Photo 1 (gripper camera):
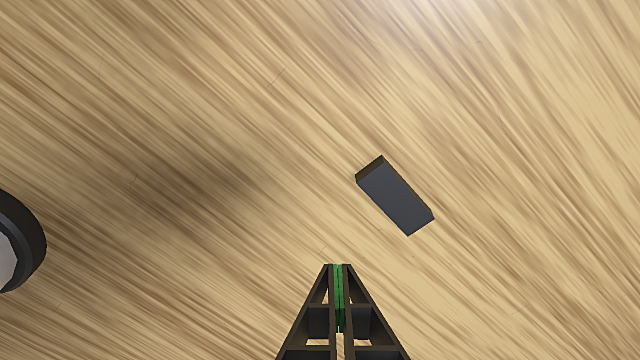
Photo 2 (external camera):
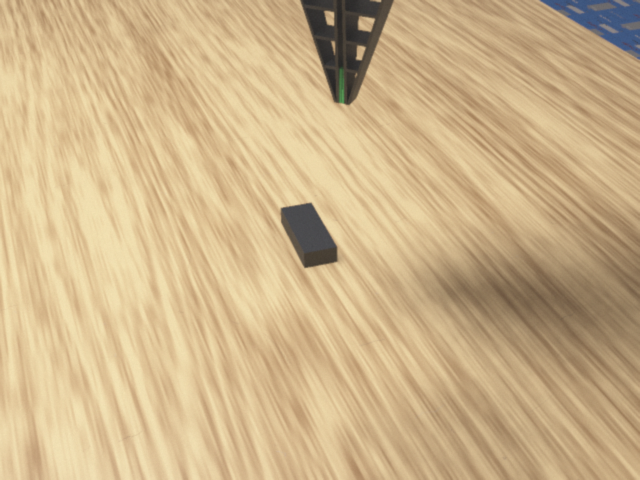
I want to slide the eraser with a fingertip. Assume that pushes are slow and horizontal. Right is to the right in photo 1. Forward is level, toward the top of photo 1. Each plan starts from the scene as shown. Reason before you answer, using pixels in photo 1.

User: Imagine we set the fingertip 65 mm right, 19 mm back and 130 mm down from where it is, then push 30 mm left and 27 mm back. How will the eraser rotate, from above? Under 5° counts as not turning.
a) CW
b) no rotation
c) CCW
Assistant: Center of mass: (395, 196)
Path: (431, 161) to (381, 196)
Looking along the push, its line passes 6 mm right of the center of mass.
Pushing on the right turns it counterclockwise.
Answer: c

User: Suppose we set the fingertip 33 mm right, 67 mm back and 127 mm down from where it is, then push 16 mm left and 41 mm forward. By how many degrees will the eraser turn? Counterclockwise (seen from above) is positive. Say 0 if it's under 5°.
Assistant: Center of mass: (395, 196)
Path: (377, 225) to (356, 172)
Looking along the push, its line passes 18 mm left of the center of mass.
Pushing on the left turns it clockwise.
Answer: -13

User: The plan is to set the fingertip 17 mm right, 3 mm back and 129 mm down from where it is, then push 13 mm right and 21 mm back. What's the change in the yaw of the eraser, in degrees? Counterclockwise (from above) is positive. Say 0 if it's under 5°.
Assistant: Center of mass: (395, 196)
Path: (357, 138) to (376, 168)
The line of the push goes through the center of mass.
That leaves almost no lever to turn it.
Answer: 0

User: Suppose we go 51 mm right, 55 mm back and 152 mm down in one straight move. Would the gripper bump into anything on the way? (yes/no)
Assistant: Path of the gripper's tip: (336, 275) to (398, 192)
Height above the table: 135 mm to -17 mm
After 138 mm, a finger hits the eraser at (392, 207).
Answer: yes

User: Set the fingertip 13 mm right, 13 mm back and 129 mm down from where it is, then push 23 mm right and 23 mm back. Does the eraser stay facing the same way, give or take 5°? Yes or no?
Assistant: Center of mass: (395, 196)
Path: (349, 152) to (383, 183)
Looking along the push, its line passes 1 mm left of the center of mass.
That leaves almost no lever to turn it.
Answer: Yes
